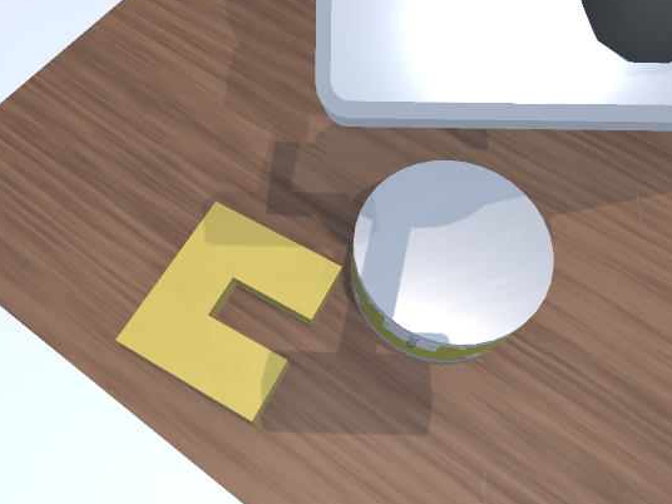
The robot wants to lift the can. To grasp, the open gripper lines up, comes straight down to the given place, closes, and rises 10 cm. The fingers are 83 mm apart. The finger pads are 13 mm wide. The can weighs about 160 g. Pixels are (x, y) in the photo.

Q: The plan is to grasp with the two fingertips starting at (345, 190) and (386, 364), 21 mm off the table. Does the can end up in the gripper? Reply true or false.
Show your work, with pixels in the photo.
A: Way in: clear.
The fingers overlap it by 14 mm from their tips.
They meet a corner or a slope.
That's too steep for friction to hold.
Answer: false
